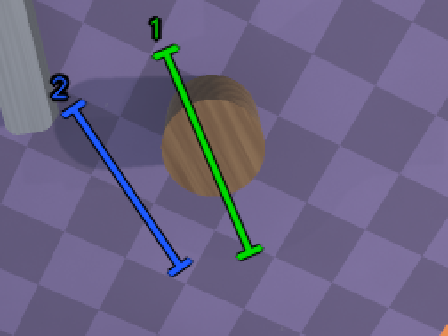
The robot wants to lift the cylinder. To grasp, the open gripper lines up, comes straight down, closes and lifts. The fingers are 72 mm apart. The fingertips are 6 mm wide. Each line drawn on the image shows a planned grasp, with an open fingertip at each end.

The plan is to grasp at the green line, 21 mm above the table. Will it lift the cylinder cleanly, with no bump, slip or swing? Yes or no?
Yes
